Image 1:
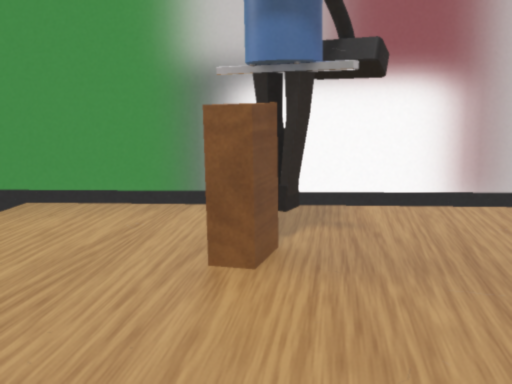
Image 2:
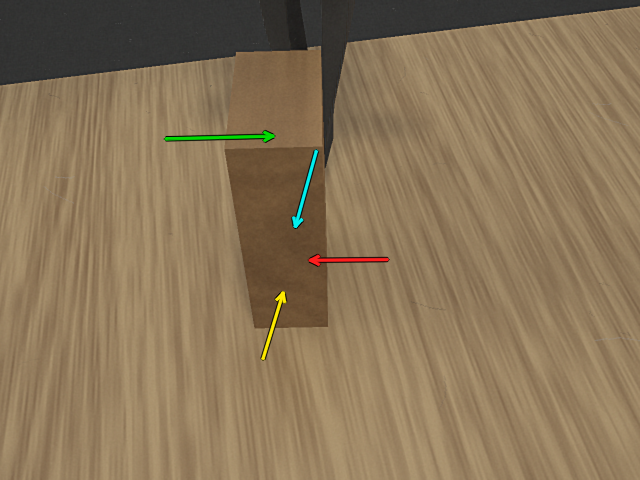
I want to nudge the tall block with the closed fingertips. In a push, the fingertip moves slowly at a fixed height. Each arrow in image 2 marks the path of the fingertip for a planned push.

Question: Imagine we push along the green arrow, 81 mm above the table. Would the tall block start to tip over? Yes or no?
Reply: Yes
